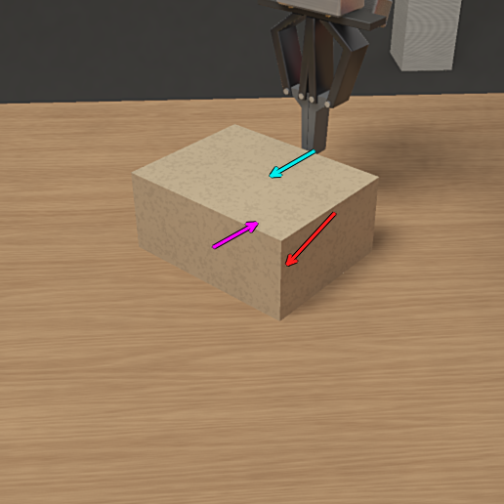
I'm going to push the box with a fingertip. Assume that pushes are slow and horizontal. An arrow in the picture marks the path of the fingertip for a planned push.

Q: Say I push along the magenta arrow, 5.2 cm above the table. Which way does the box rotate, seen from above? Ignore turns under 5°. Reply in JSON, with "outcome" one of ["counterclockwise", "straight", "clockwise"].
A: {"outcome": "counterclockwise"}
